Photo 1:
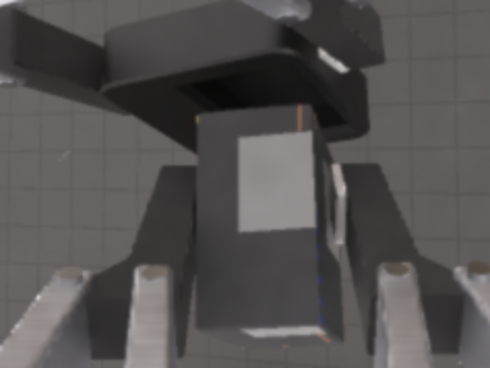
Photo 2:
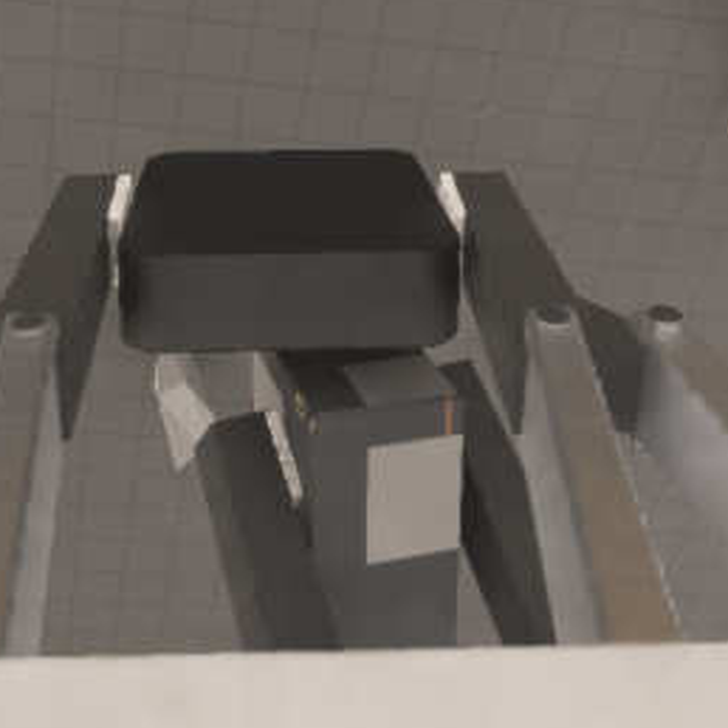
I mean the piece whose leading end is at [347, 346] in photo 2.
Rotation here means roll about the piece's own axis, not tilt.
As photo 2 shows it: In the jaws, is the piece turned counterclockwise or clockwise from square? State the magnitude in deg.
12° clockwise
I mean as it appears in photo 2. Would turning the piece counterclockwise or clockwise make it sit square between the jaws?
Counterclockwise
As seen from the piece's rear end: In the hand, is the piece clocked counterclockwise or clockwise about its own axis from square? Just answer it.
Counterclockwise
